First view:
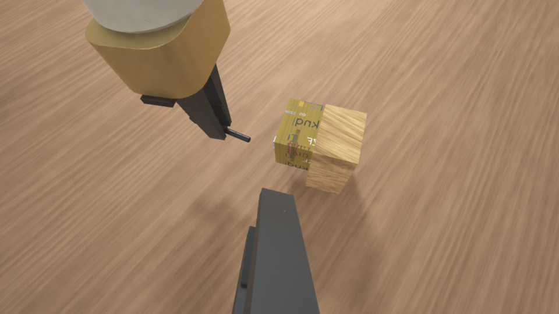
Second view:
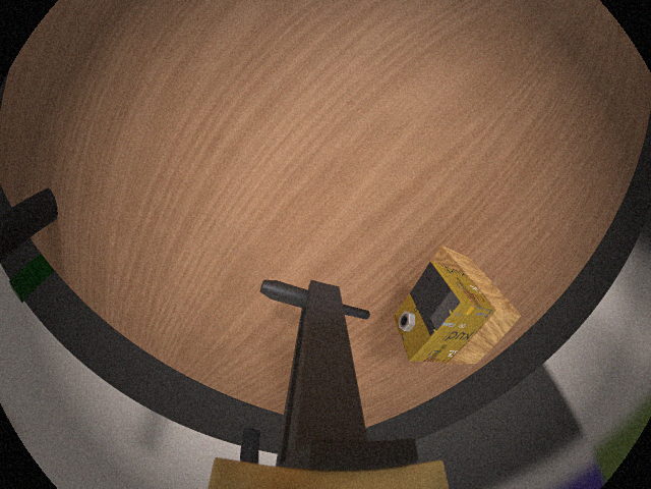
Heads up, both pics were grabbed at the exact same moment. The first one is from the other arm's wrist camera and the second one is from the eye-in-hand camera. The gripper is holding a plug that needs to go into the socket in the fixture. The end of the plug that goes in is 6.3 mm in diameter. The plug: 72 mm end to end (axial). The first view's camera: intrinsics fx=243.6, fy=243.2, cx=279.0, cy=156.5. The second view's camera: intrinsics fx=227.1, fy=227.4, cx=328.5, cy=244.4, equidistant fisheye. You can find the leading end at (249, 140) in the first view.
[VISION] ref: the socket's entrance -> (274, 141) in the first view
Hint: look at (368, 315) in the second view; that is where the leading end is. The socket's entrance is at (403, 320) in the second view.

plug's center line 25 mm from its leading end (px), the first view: (229, 131)
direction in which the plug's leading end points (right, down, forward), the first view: [0.92, 0.37, -0.12]
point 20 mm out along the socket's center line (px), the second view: (379, 316)
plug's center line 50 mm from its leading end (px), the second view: (297, 296)
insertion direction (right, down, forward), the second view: [0.93, 0.29, 0.21]
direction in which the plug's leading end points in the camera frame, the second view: [0.88, 0.33, 0.33]
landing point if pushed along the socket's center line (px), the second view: (400, 321)
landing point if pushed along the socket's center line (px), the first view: (273, 146)
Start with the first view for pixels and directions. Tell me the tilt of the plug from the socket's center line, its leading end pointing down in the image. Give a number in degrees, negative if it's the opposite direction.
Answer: 8
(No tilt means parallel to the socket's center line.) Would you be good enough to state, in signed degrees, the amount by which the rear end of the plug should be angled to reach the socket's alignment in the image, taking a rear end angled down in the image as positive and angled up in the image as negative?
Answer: +8°
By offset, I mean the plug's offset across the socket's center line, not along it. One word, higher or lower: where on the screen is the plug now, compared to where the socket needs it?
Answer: lower
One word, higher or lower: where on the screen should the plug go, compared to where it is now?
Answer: higher
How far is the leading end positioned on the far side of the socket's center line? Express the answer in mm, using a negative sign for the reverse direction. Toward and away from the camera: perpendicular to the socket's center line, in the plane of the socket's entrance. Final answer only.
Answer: 0.8
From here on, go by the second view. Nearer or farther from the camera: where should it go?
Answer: nearer
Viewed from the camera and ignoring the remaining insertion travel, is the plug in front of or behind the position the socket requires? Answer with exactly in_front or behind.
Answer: behind
